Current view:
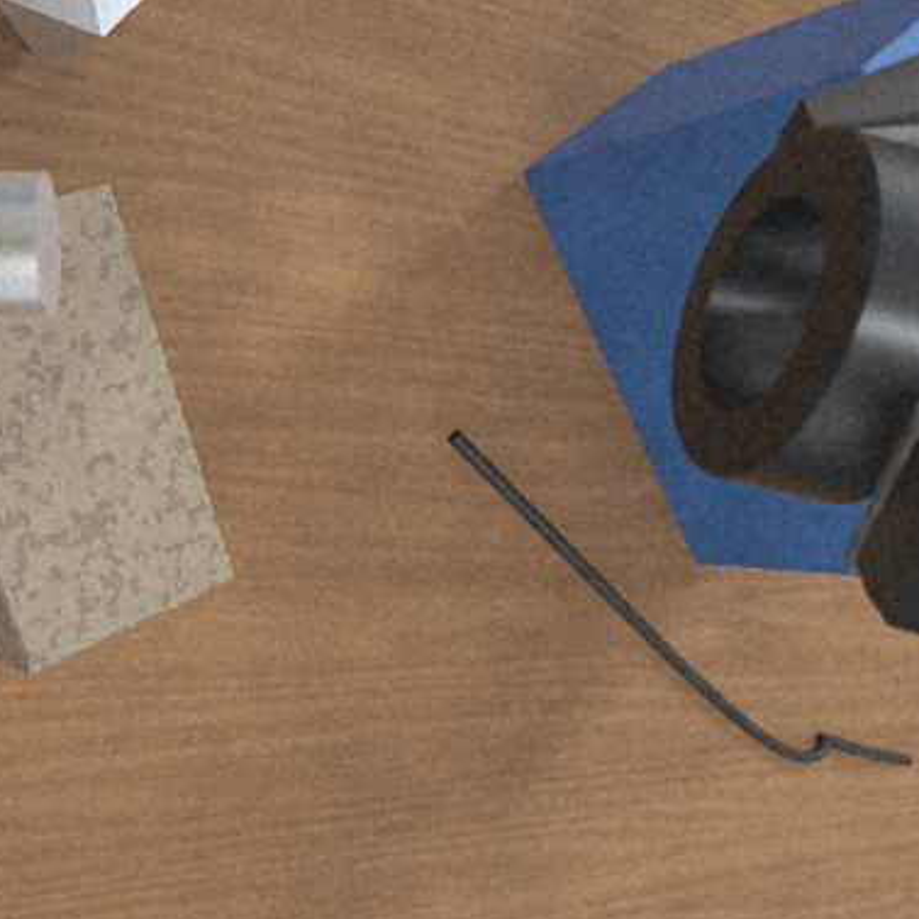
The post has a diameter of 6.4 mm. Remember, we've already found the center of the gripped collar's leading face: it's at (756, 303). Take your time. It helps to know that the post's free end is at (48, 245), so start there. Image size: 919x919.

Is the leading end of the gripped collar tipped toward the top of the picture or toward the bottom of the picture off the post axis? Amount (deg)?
14° up
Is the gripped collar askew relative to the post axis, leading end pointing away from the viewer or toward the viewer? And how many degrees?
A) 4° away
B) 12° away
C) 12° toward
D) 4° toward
D
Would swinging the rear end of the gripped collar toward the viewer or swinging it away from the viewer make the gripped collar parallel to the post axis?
Toward
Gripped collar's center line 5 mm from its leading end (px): (859, 329)
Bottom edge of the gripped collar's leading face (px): (703, 474)
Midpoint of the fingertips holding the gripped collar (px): (822, 348)
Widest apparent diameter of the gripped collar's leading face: 373 px
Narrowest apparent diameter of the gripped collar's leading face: 166 px
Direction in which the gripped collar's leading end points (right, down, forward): [-0.97, -0.22, -0.09]
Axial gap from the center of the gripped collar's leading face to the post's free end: 31.8 mm
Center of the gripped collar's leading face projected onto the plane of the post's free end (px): (49, 306)
